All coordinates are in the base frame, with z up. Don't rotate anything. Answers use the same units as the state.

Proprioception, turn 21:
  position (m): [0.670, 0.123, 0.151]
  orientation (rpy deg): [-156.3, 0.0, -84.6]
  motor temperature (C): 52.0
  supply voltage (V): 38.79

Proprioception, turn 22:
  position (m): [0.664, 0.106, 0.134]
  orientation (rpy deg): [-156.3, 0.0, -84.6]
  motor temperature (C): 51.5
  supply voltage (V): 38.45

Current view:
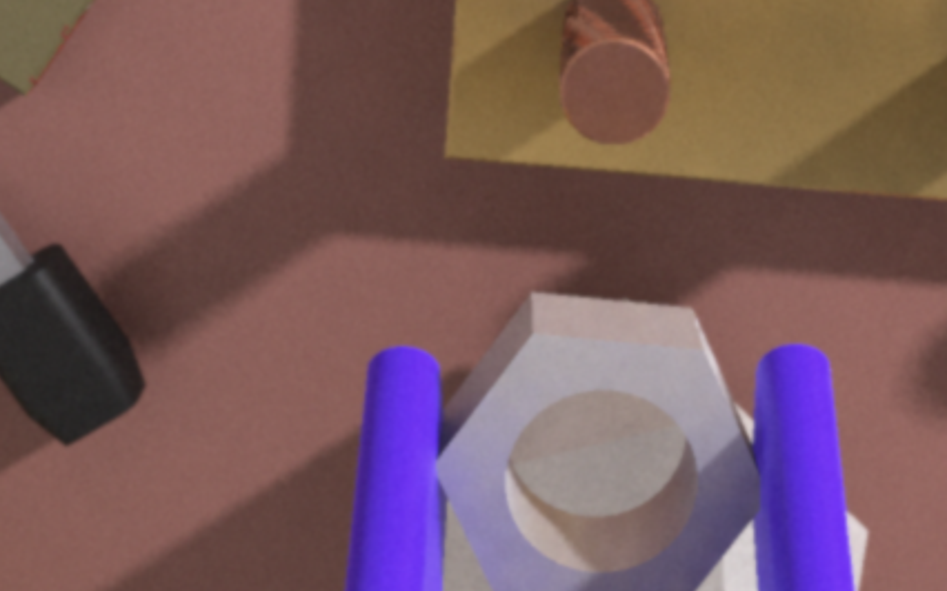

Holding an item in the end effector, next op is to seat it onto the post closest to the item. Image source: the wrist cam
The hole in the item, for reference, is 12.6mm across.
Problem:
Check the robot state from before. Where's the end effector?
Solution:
[0.664, 0.106, 0.134]
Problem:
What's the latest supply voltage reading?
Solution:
38.45 V
